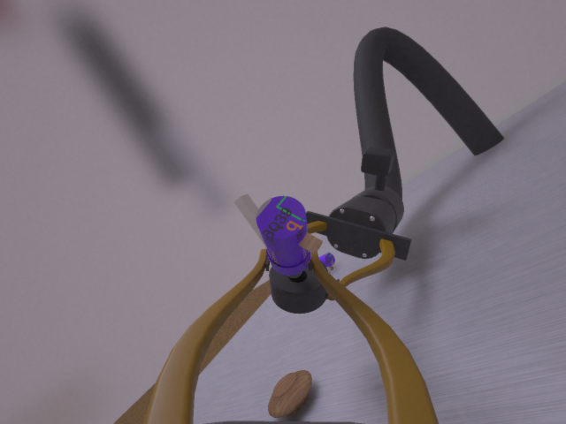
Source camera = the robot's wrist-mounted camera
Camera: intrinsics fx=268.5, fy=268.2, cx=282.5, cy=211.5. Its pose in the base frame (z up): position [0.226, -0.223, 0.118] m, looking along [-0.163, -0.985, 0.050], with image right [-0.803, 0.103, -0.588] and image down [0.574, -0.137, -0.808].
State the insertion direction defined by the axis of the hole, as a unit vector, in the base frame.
[0.36, -0.61, -0.71]
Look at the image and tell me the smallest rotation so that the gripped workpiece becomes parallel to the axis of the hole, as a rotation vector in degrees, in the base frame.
[20, -7, 16]
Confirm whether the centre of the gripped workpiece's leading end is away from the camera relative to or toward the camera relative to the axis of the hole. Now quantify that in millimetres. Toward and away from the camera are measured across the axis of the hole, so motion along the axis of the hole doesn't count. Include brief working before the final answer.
Tip at (294, 270), hole at (297, 275)
Gap along the axis ≈ 3.7 mm
Pushed straight in, it lands at (294, 274)
Its miss has a component of 1.4 px away from the camera
Scale that way ≈ 1.01 px/mm
Offset = 1.4 / 1.01 = 1.4 mm
So: 1.4 mm away
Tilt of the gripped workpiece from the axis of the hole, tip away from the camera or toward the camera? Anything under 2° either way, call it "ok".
Away
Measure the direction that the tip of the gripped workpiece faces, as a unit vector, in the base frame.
[0.08, -0.88, -0.47]
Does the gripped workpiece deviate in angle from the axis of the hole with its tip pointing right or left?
Right
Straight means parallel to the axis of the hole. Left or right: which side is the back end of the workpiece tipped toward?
Left
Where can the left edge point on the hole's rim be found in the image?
(288, 275)
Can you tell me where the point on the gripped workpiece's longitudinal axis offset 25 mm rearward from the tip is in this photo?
(290, 255)
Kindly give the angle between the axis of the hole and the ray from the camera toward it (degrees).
46
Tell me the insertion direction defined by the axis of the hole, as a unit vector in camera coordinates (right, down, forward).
[0.06, 0.86, 0.50]
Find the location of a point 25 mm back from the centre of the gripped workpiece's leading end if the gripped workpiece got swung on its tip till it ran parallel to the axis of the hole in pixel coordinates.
(292, 241)
